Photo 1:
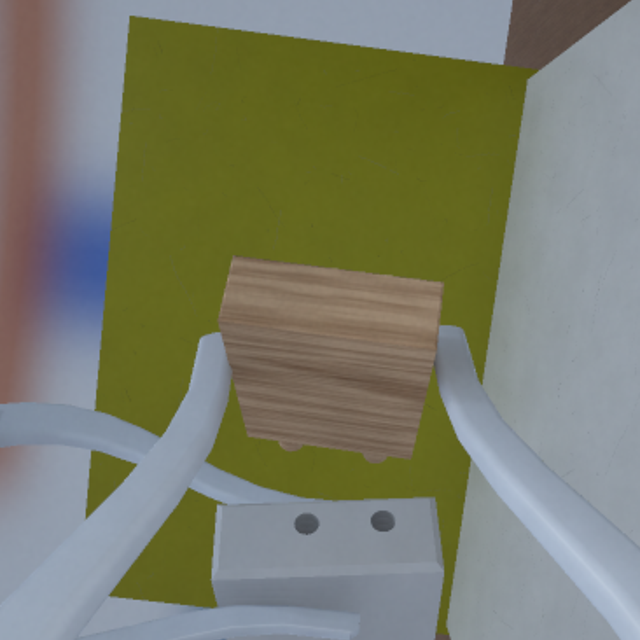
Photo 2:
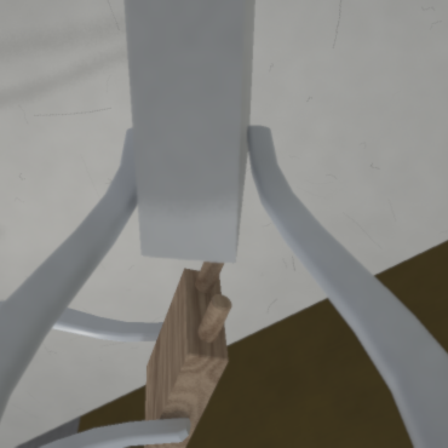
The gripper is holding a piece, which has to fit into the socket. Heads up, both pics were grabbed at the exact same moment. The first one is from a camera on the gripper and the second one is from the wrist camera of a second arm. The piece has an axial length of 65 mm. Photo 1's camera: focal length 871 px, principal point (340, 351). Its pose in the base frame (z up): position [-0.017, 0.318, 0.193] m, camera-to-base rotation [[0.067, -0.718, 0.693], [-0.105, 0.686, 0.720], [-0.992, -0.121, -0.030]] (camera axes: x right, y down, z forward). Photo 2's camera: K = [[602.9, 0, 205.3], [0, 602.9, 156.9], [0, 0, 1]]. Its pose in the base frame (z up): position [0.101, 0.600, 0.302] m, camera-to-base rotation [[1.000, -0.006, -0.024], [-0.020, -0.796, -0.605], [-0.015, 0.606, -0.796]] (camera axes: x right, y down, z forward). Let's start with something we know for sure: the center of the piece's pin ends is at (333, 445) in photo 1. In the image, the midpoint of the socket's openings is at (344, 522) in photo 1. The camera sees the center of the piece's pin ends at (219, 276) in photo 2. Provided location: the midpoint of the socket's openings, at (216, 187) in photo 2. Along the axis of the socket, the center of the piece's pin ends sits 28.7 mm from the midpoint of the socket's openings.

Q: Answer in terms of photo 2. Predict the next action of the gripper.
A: Swing the piece's back end 17° right and 2° toward the camera, pivoting on its tip. Turn it 10° counterclockwise, as seen from its back end. Shift the piece 1.4 mm left and 2.2 mm away from the camera. Then slide it straight in.

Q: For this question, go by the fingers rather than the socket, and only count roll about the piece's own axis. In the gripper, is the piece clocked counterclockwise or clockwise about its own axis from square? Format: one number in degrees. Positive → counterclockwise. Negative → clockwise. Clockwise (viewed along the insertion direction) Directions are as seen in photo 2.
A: -10

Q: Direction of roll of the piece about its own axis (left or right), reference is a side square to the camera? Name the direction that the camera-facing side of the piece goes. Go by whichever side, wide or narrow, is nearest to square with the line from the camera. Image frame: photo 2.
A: right
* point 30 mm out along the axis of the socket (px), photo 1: (343, 447)
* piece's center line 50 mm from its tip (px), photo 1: (332, 343)
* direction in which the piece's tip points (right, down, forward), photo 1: [0.00, 0.44, 0.90]
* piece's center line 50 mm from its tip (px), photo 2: (173, 383)
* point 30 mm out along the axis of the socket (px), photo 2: (214, 274)
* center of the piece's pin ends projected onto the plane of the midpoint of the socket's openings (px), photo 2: (221, 191)
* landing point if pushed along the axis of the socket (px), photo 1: (336, 516)
